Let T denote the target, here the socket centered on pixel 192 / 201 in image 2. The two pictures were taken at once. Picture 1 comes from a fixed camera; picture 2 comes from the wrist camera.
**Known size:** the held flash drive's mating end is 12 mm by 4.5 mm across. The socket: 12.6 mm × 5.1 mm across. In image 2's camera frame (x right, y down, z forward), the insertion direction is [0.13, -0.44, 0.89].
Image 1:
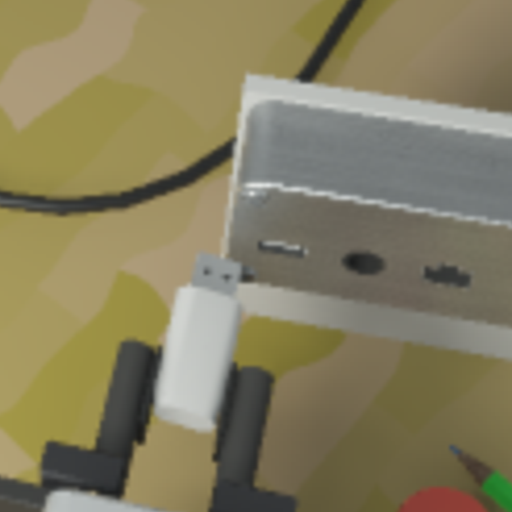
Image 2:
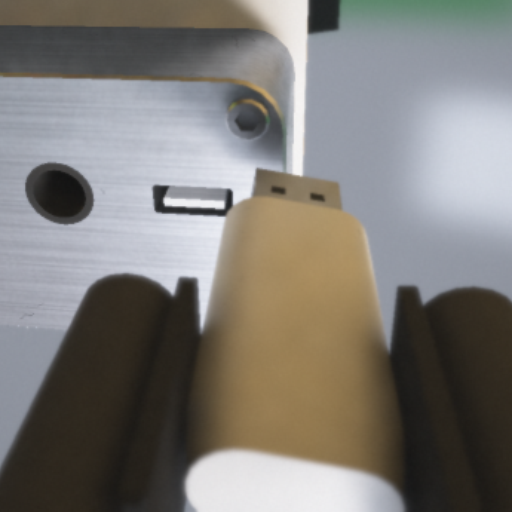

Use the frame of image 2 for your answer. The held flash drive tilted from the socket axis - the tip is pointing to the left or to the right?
Left
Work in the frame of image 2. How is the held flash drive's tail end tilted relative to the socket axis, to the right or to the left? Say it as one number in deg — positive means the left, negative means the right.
-2.2
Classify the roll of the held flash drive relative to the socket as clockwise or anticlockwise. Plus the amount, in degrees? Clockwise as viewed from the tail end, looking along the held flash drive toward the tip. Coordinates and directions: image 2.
Clockwise, 9.9°
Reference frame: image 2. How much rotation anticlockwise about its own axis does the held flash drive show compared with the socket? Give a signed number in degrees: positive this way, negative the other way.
-9.9
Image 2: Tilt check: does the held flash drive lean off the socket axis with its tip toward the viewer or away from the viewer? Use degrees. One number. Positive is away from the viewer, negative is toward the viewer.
+1.5
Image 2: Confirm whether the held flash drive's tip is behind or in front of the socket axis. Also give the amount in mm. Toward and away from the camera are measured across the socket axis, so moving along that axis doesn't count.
In front, 8.6 mm
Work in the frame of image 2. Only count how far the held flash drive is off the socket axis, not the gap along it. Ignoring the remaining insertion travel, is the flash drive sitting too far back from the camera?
No.
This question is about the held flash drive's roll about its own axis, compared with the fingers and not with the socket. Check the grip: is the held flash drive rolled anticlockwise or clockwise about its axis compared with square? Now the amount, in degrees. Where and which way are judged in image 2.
Clockwise, 9.9°
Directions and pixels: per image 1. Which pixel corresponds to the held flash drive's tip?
(218, 260)
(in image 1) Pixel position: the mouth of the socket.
(281, 249)
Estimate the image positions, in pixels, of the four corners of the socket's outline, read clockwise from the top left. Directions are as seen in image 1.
(258, 240), (306, 248), (304, 258), (256, 250)
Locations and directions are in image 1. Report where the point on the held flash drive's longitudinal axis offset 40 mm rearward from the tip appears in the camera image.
(190, 391)
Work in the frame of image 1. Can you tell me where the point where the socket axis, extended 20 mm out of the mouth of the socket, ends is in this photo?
(272, 313)
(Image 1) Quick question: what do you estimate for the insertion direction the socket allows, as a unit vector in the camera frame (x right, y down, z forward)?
[0.23, -0.77, 0.59]
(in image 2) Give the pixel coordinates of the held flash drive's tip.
(294, 187)
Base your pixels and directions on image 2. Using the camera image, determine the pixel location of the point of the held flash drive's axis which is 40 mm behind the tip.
(293, 414)
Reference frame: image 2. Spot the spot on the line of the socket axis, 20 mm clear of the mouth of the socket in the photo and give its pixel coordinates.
(162, 281)
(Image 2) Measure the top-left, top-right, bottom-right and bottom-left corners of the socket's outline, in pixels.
(151, 184), (232, 188), (233, 217), (154, 212)
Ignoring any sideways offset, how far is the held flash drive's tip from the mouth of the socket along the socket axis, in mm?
3.6 mm
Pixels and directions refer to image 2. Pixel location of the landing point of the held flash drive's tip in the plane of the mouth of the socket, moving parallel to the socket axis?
(295, 176)
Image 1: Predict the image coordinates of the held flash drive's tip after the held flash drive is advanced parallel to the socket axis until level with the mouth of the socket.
(220, 249)
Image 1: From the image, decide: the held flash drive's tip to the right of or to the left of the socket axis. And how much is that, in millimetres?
Left, 15.8 mm
